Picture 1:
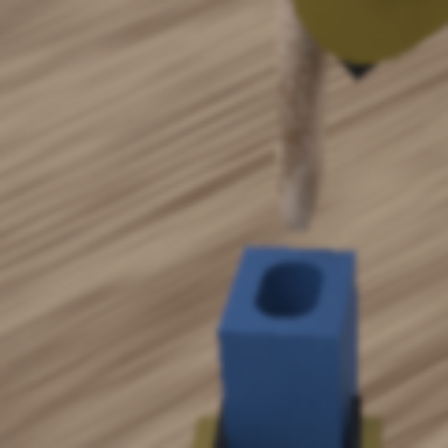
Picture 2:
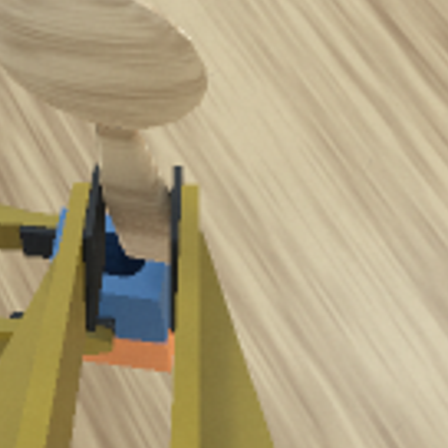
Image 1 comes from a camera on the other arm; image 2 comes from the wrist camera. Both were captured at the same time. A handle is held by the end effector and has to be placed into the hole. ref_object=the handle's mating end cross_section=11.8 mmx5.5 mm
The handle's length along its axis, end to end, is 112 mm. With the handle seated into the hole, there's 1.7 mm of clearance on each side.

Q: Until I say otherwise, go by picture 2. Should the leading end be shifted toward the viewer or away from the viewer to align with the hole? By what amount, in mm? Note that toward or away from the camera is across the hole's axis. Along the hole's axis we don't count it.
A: Away, 3.6 mm
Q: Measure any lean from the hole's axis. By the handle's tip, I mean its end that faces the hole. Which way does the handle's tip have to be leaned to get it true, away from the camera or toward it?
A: Toward
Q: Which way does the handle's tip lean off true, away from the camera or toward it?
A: Away
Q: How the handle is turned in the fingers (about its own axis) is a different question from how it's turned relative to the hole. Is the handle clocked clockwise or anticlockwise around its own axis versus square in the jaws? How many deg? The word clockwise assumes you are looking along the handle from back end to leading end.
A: Clockwise, 9°
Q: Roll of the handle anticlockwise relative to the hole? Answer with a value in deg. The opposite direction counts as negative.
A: -2
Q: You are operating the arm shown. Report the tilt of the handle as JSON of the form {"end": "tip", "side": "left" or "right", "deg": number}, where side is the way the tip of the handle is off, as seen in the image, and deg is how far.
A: {"end": "tip", "side": "right", "deg": 2}
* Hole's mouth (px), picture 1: [289, 289]
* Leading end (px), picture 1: [299, 219]
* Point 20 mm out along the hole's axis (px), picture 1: [283, 155]
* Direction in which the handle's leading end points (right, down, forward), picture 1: [-0.05, 0.78, 0.63]
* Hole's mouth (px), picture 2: [109, 253]
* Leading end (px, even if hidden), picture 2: [153, 251]
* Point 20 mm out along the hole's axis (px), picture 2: [100, 219]
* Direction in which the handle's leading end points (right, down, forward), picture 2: [0.04, 0.31, 0.95]
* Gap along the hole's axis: 5.8 mm
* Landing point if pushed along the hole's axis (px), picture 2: [155, 261]
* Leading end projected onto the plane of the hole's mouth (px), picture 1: [301, 255]
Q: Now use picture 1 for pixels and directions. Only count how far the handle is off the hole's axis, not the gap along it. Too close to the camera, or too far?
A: Too far.
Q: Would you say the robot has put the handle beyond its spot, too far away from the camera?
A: Yes
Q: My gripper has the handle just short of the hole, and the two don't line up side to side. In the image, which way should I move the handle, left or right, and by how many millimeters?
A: Left, 1.8 mm
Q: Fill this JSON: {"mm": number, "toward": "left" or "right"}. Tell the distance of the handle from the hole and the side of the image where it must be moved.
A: {"mm": 1.8, "toward": "left"}
